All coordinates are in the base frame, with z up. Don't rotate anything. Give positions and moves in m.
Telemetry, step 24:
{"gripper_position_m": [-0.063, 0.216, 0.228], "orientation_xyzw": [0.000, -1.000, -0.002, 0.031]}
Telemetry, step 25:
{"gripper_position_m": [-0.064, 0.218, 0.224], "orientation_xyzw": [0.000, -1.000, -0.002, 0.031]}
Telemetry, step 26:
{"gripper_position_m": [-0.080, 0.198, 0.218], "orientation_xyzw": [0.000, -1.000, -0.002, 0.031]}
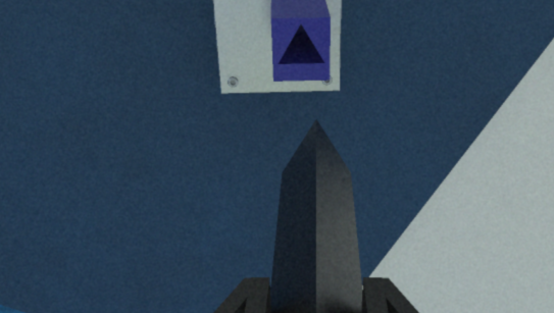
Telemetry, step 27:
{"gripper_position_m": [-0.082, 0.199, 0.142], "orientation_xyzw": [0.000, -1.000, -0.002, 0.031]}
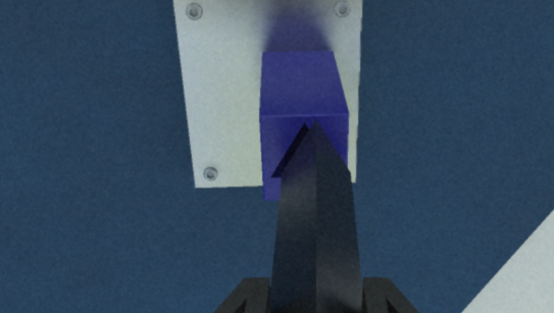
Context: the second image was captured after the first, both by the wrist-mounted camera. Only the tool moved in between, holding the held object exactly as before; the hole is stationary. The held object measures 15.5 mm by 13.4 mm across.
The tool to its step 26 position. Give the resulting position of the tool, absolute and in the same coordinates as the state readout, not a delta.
[-0.080, 0.198, 0.218]
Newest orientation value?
[0.000, -1.000, -0.002, 0.031]
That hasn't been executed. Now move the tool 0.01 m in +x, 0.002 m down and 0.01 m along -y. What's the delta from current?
[0.010, -0.010, -0.002]
